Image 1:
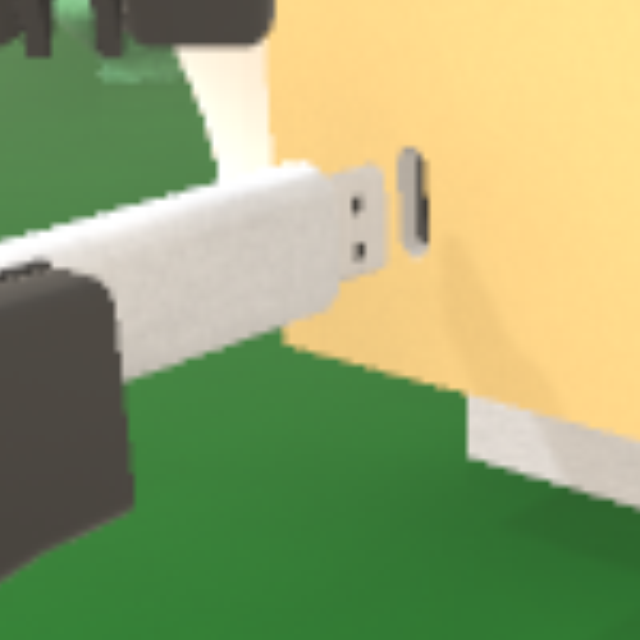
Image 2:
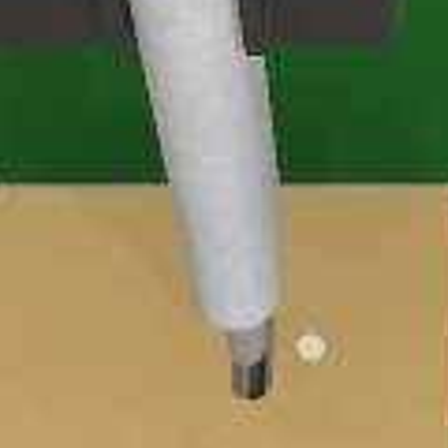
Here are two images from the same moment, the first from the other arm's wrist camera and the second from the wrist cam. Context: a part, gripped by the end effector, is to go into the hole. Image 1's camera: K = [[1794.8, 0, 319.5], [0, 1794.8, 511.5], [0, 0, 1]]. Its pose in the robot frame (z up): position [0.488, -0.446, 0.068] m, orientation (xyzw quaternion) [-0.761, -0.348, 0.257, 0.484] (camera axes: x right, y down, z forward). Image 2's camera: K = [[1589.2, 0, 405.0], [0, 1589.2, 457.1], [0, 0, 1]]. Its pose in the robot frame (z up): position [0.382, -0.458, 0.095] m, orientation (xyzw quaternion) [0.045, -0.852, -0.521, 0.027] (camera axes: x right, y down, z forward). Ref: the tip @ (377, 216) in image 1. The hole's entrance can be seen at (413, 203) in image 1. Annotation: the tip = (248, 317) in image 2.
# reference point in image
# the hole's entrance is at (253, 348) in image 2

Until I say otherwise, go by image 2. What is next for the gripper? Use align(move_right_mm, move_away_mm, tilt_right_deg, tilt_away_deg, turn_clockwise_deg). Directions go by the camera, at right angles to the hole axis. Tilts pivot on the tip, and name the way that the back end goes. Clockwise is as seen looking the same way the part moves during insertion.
align(-0.1, -0.2, 0, 0, 0)
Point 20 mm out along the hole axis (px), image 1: (224, 261)
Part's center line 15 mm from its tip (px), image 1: (233, 261)
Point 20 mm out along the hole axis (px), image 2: (226, 186)
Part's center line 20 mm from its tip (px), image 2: (220, 143)
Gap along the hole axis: 4 mm
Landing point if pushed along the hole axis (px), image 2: (253, 346)
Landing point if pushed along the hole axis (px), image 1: (412, 205)
